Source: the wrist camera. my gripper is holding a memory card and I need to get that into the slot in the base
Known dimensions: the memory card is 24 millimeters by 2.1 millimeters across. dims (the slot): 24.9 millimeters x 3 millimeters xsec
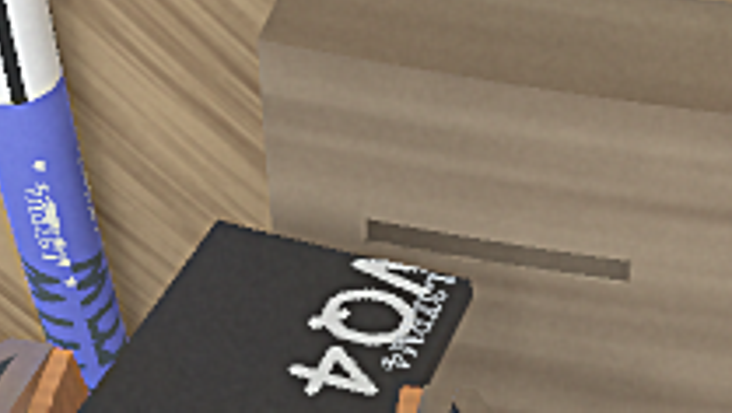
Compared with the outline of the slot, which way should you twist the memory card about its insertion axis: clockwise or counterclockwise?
Twist it clockwise.
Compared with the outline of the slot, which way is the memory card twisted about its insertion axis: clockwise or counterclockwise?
It's twisted counterclockwise.
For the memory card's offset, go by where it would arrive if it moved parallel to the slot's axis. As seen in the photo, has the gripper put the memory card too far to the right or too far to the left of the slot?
It has put it too far to the left.
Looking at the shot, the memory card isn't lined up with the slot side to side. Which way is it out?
Left
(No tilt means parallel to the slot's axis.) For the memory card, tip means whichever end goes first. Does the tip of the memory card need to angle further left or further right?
Further left
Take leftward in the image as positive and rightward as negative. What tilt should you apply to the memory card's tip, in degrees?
10°
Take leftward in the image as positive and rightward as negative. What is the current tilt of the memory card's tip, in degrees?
-10°
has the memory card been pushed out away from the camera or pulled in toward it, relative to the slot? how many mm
pulled in toward the camera, 5.3 mm
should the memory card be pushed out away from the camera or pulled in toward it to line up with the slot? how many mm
pushed out away from the camera, 5.3 mm
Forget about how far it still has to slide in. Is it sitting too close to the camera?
Yes
